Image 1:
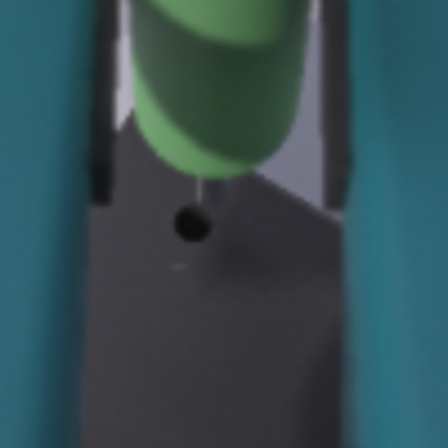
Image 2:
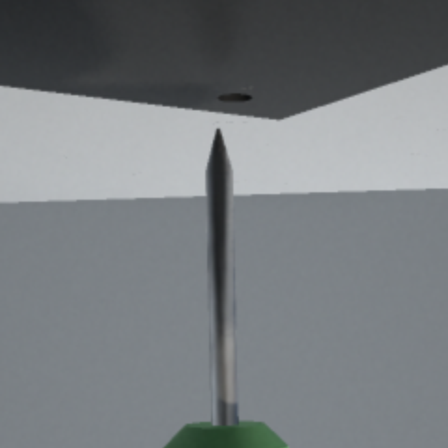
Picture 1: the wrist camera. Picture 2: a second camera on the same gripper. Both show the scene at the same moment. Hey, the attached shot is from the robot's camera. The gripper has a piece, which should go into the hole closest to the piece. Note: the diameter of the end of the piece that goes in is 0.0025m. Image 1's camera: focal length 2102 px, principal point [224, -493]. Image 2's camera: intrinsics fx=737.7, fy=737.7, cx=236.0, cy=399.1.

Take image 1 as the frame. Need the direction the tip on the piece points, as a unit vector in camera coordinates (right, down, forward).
[-0.01, 0.55, 0.84]

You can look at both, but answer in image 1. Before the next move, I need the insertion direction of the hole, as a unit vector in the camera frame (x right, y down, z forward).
[-0.03, 0.64, 0.77]

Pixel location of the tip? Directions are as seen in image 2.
[218, 128]

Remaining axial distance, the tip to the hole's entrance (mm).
2 mm

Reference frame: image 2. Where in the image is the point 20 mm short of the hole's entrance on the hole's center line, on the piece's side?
[236, 329]

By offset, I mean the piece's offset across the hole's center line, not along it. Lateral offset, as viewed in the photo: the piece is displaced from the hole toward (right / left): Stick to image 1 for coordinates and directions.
Right

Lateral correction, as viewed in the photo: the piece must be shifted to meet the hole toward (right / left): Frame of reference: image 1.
Left

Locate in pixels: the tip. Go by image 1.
[212, 205]

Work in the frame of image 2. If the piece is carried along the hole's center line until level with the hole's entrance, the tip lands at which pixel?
[217, 99]

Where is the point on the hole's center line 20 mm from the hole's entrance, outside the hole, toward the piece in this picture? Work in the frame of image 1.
[197, 120]

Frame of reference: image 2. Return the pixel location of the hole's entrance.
[234, 97]

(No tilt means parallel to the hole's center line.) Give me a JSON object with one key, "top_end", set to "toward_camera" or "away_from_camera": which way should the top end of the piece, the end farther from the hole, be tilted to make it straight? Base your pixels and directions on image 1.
{"top_end": "away_from_camera"}

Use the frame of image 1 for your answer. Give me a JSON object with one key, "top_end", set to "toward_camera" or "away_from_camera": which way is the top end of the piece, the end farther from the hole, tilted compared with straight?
{"top_end": "toward_camera"}

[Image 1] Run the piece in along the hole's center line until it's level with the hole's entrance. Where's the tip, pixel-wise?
[211, 216]

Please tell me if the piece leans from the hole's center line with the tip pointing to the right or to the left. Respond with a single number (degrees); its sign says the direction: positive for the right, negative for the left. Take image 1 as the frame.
1

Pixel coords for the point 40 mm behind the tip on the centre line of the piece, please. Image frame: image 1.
[218, 33]

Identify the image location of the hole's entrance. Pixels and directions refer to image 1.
[192, 223]

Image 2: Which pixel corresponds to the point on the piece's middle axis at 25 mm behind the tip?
[224, 412]
